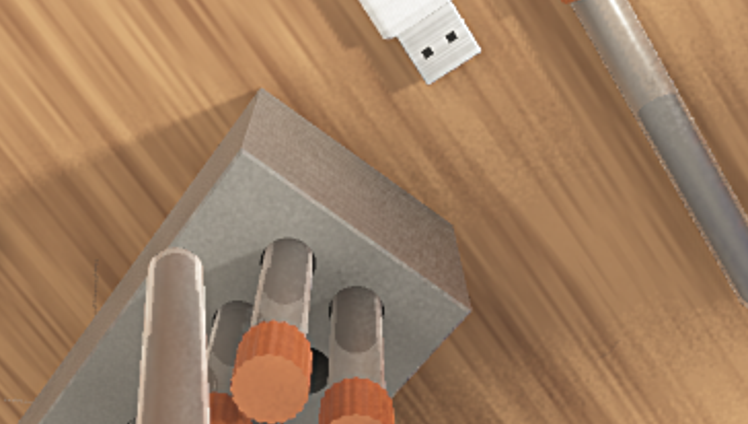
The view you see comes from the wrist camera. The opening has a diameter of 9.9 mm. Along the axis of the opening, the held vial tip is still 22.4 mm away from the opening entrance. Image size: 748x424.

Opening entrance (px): (305, 370)
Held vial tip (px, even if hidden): (175, 271)
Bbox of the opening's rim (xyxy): [278, 346, 332, 394]
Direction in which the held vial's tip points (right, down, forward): [0.01, -0.43, 0.91]
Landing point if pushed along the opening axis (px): (193, 223)
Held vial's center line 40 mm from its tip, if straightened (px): (131, 388)

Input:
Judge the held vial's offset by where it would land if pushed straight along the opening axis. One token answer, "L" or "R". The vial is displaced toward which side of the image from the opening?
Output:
L

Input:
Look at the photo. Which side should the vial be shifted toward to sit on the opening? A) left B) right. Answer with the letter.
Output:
B

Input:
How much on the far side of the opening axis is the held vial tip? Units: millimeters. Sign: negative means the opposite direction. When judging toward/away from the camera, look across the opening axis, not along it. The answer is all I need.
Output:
-24.1

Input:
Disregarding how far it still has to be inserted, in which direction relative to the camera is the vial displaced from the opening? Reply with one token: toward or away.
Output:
toward

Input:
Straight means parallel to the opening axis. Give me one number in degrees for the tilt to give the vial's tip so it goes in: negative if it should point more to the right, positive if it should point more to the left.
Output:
-8°

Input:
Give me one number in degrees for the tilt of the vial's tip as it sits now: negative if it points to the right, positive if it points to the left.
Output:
+8°
